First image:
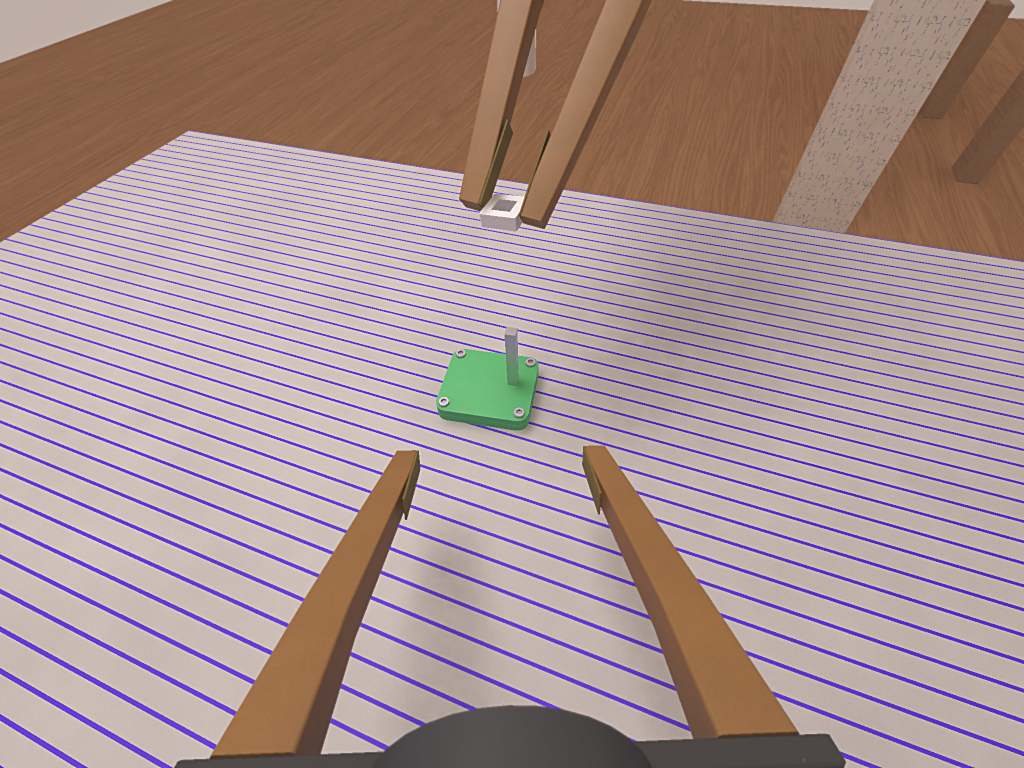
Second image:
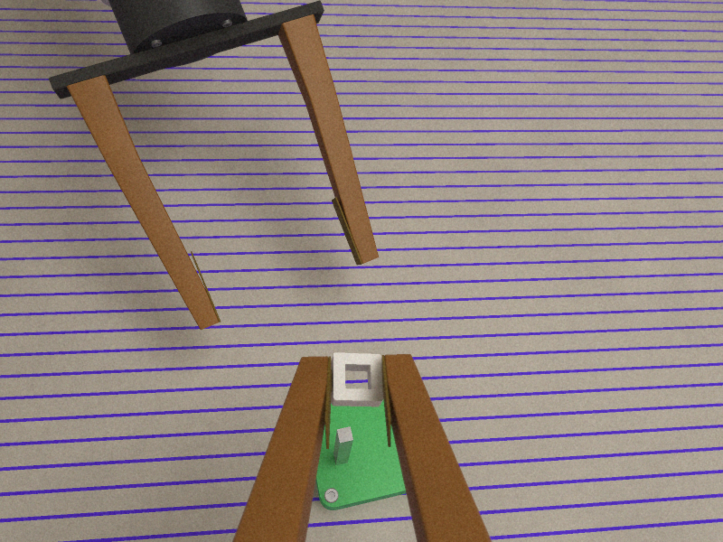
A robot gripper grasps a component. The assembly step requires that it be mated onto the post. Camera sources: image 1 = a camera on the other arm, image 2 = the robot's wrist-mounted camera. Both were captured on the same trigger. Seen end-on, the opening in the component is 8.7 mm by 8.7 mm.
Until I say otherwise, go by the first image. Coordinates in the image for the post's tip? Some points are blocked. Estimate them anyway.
(510, 331)
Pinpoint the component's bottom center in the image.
(506, 219)
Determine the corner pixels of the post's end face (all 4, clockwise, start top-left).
(506, 326), (517, 327), (515, 335), (504, 334)
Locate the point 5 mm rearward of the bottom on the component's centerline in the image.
(504, 208)
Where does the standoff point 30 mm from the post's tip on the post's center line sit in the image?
(509, 288)
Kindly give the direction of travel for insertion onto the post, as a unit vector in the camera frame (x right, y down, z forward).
[0.03, 0.62, 0.79]
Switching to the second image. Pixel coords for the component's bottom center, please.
(355, 383)
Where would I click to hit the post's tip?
(345, 434)
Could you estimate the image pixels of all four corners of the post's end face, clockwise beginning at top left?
(336, 429), (350, 426), (353, 439), (339, 442)
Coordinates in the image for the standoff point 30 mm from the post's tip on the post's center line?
(348, 414)
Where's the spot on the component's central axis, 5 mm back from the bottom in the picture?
(357, 378)
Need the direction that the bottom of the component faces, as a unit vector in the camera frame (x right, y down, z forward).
[-0.17, 0.50, 0.85]
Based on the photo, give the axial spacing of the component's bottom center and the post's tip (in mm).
68.9 mm
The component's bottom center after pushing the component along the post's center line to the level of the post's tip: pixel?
(345, 435)
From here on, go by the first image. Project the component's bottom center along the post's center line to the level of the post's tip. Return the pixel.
(511, 330)
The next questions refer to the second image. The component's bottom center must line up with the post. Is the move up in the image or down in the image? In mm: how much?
Up, 0.3 mm
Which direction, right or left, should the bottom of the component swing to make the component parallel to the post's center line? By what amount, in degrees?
Right, 5°
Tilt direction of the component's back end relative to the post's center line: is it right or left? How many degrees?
Right, 5°
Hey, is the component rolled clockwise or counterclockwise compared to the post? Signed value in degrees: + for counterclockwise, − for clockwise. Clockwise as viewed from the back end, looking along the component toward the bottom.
-12
